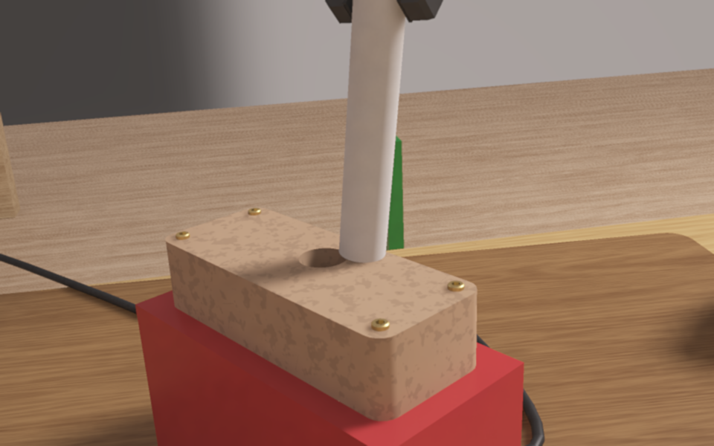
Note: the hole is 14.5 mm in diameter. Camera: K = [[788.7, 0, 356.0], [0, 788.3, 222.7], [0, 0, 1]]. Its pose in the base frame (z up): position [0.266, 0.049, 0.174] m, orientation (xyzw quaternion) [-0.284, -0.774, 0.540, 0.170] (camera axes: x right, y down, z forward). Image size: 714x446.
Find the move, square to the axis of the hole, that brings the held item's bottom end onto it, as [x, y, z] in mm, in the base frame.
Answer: [9.7, -6.4, 0.0]

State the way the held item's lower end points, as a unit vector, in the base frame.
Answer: [0.04, -0.11, -0.99]

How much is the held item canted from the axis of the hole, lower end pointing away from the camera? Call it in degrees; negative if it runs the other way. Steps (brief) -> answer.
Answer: If it were straight, the held item would be seen about 67° from end-on
It's seen about 63° from end-on
Its rear end leans 67 - 63 = 4° closer to the camera, so its lower end points farther from the camera
Answer: 4

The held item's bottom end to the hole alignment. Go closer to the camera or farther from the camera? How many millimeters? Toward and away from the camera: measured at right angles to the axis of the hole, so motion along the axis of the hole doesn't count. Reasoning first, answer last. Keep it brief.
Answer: Lower end at [362, 251], hole at [323, 257]
Gap along the axis ≈ 0.9 mm
Pushed straight in, it lands at [362, 254]
Its miss has a component of 0.8 px farther from the camera
Scale that way ≈ 1.35 px/mm
Offset = 0.8 / 1.35 = 0.6 mm
Answer: 0.6 mm closer
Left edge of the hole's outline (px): [298, 258]
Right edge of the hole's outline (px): [347, 256]
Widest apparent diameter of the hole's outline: 49 px
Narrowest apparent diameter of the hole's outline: 20 px
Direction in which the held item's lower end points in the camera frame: [-0.06, 0.91, 0.42]
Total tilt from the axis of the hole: 7°
